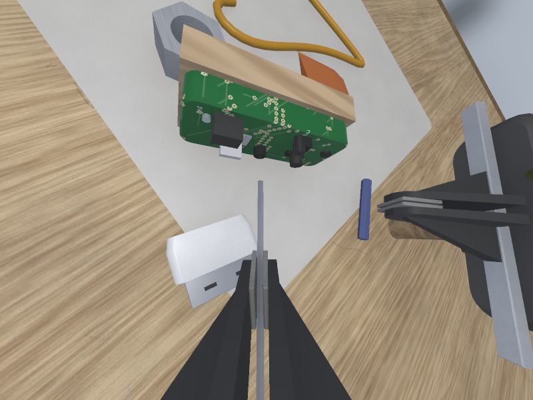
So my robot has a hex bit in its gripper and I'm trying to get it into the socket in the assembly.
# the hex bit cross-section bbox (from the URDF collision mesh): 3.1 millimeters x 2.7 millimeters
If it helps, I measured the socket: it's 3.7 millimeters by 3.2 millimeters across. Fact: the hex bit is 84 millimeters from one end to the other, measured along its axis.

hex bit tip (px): (260, 181)
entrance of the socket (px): (259, 156)
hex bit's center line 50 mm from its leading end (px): (260, 293)
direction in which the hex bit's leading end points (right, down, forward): [-0.01, -0.92, 0.38]
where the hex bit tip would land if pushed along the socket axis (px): (260, 158)
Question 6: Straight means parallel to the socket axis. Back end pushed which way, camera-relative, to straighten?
Away from the camera.
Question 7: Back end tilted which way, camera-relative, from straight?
Toward the camera.
